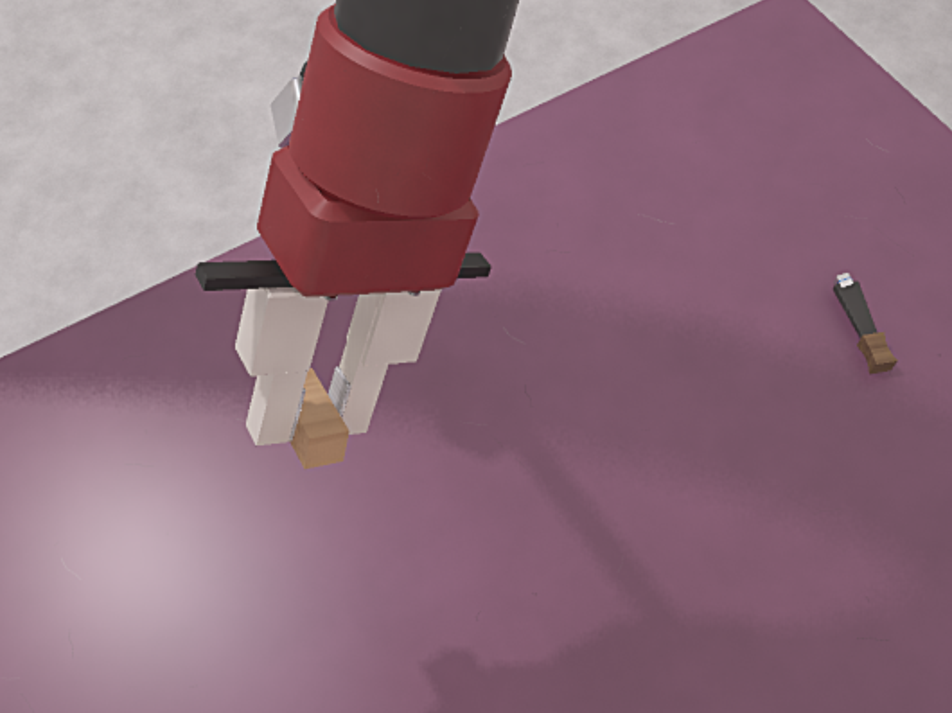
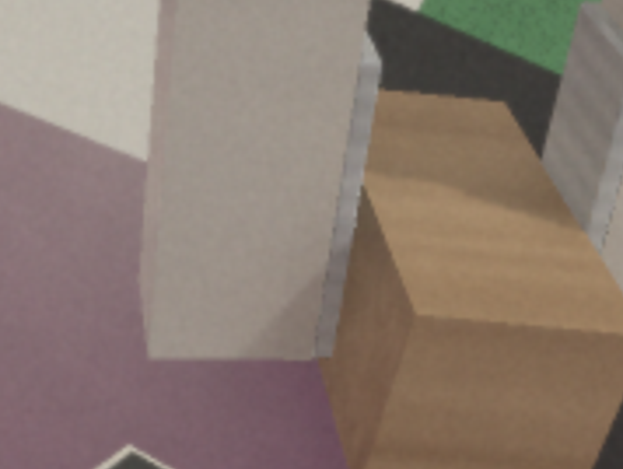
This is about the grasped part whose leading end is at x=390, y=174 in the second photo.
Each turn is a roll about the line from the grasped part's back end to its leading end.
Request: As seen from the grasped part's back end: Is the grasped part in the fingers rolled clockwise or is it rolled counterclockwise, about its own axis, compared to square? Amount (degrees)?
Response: clockwise, 6°
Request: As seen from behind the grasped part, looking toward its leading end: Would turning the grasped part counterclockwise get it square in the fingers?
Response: yes
